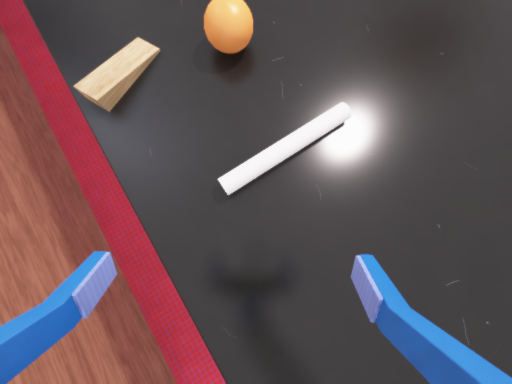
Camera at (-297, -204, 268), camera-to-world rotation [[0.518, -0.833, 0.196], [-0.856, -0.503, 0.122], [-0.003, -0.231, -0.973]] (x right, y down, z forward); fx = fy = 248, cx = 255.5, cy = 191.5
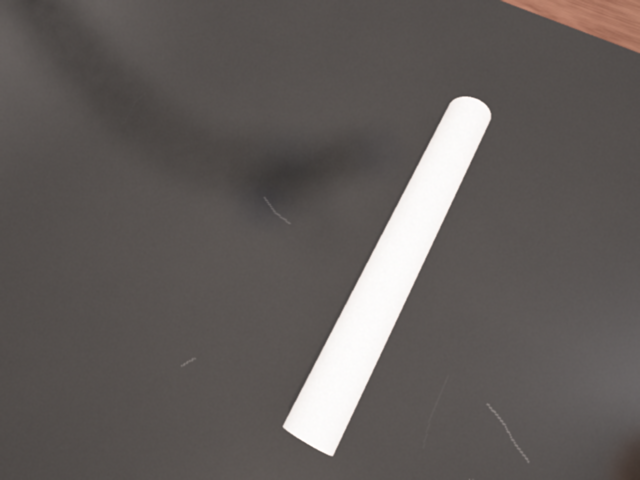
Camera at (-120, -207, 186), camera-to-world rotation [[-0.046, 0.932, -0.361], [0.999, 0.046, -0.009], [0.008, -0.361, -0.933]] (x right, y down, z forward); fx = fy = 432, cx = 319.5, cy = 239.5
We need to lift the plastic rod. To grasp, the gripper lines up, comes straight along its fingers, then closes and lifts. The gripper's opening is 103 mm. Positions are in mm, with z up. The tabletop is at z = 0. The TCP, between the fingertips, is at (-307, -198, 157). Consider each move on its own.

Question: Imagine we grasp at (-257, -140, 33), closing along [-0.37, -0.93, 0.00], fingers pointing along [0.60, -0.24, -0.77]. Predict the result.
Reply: The fingers miss it, and close on air.

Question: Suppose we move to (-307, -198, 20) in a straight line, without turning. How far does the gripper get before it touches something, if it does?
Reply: All the way

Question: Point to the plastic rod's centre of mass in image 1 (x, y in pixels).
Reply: (286, 147)

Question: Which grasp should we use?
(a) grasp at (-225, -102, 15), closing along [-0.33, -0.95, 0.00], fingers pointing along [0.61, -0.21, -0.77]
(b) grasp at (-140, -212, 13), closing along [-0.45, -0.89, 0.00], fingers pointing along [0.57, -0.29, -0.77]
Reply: (b)

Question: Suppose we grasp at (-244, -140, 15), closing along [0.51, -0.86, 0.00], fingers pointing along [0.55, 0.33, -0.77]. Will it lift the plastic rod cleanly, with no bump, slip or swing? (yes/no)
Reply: no
